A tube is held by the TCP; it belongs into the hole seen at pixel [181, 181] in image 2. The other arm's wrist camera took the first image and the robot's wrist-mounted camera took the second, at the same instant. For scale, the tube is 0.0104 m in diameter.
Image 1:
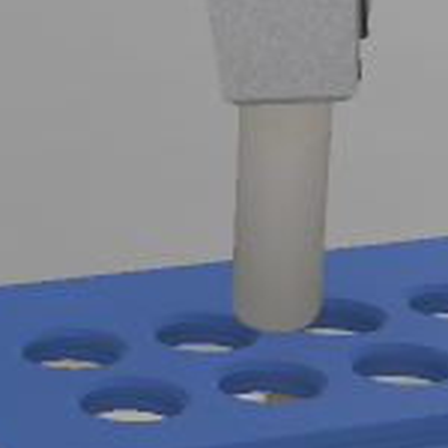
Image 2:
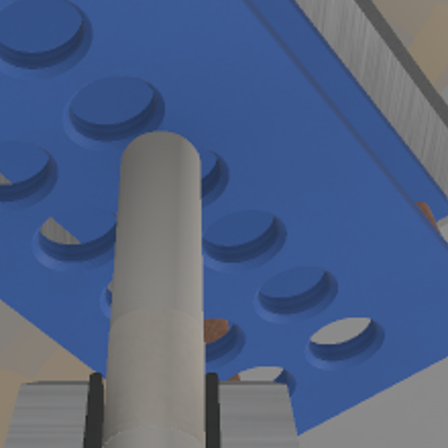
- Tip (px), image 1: (275, 312)
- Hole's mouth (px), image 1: (332, 315)
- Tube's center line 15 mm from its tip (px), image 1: (281, 197)
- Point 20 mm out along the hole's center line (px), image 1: (342, 152)
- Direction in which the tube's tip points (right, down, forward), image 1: [-0.01, 0.87, 0.49]
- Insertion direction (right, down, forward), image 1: [-0.02, 0.94, 0.34]
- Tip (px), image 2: (160, 156)
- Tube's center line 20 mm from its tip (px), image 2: (157, 300)
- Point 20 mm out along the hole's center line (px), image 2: (209, 321)
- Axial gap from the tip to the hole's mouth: 0.9 mm
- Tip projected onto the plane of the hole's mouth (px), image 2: (159, 150)
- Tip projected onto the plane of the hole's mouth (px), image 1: (274, 319)

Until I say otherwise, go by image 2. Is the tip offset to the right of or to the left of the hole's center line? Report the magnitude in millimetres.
2.1 mm left

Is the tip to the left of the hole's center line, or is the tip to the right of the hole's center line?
Left

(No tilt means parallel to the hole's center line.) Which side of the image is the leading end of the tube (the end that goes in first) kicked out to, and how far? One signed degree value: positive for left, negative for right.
-9.5°

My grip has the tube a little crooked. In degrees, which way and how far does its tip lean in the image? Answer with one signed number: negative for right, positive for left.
-9.5°

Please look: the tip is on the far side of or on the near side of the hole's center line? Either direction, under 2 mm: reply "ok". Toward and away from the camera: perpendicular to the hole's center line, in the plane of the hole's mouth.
Near side

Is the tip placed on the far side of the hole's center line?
No
